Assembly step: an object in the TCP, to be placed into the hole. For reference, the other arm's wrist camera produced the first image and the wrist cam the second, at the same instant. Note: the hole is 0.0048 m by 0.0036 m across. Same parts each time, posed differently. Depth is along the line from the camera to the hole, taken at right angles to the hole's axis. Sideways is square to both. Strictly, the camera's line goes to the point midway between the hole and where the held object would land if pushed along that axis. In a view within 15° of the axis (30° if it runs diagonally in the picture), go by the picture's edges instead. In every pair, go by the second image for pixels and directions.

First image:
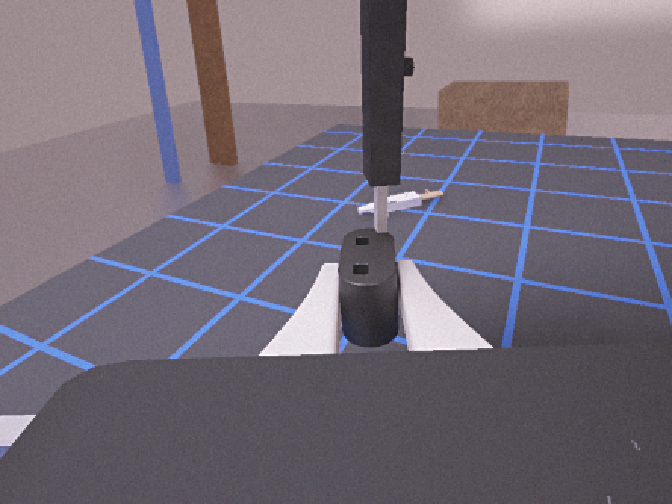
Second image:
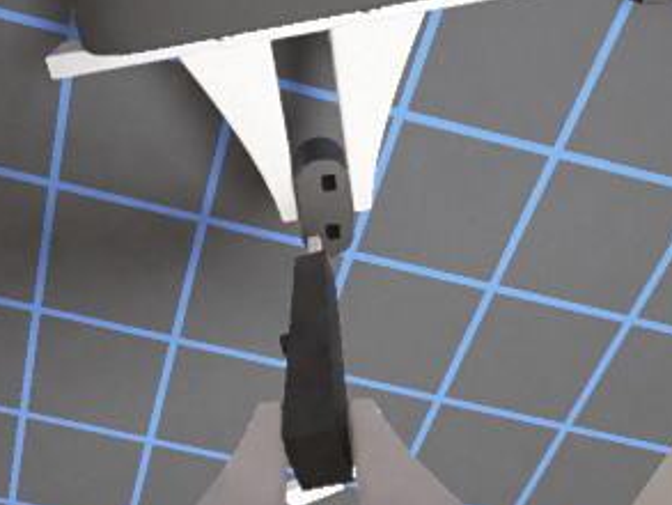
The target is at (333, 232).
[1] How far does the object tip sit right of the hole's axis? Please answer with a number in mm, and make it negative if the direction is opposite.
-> -5.4
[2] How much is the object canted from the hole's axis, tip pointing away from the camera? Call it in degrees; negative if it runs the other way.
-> 2.9
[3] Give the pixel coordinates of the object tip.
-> (315, 243)

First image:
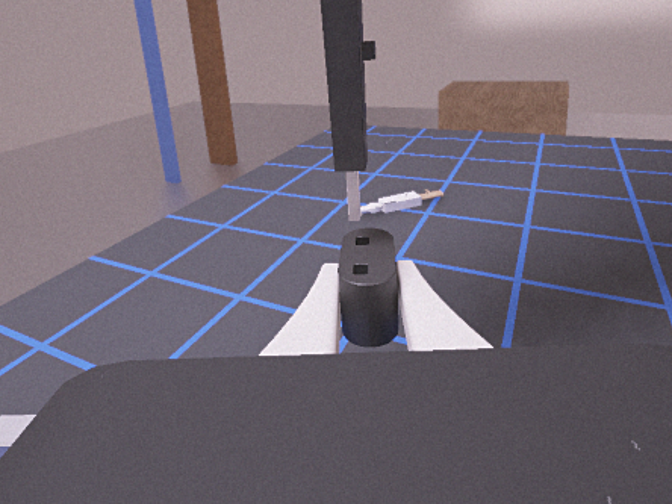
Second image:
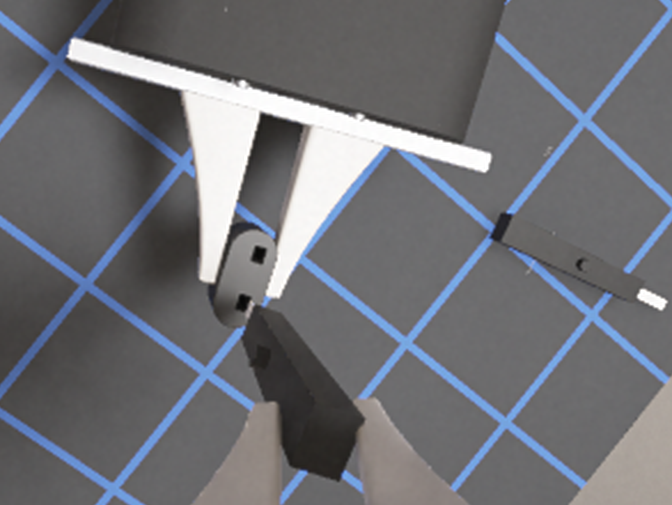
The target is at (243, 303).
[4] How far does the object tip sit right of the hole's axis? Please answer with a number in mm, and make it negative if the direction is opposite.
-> 1.3
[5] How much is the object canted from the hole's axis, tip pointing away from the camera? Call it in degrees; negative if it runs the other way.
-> 0.0
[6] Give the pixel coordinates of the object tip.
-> (252, 310)

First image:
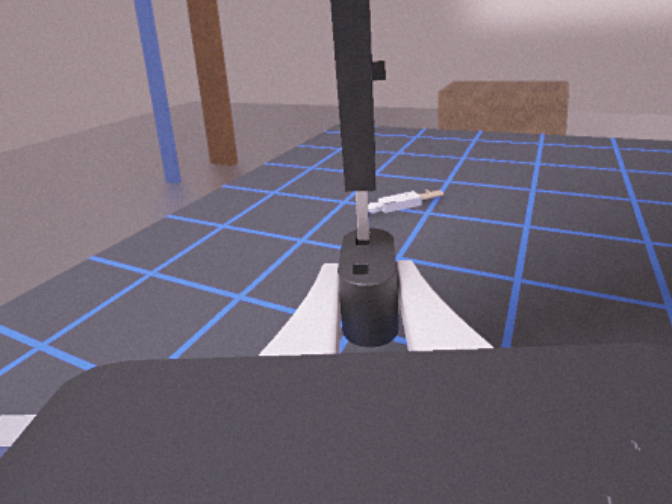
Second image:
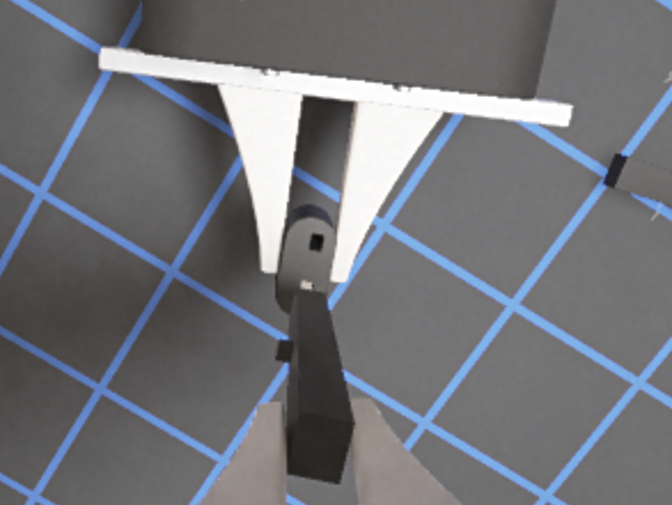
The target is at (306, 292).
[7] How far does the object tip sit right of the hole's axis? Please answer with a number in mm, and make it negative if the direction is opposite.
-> -0.2
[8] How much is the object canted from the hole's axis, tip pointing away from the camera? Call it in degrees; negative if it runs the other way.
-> 0.0
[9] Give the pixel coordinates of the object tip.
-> (305, 288)

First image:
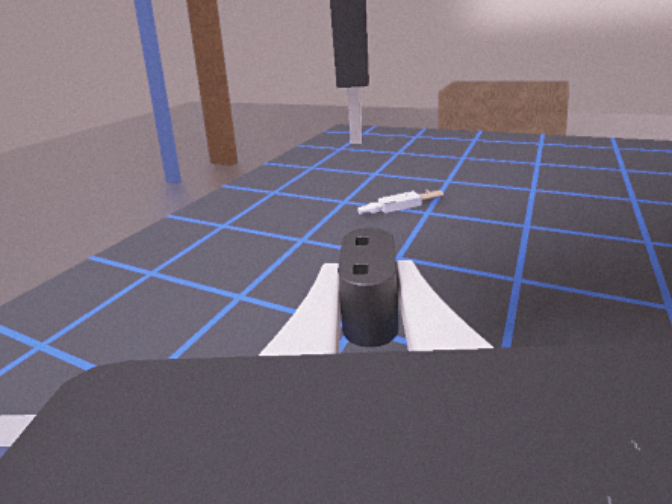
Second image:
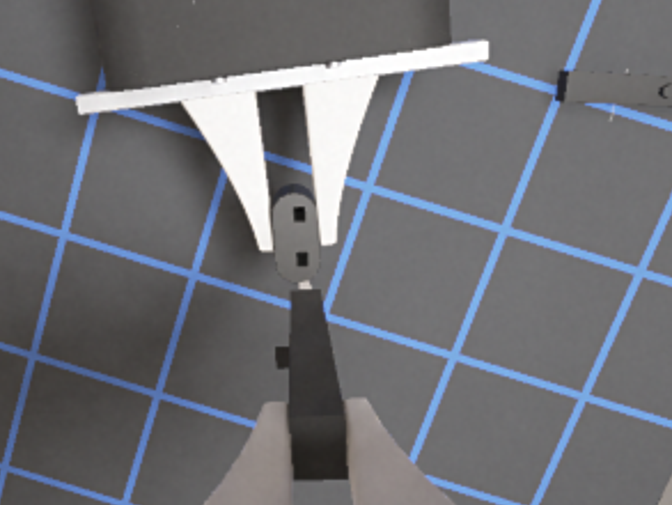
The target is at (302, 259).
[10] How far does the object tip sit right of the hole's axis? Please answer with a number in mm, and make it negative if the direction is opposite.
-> 0.0
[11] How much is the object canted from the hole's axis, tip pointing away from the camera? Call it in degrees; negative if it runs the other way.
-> 0.0
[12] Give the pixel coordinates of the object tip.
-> (304, 288)
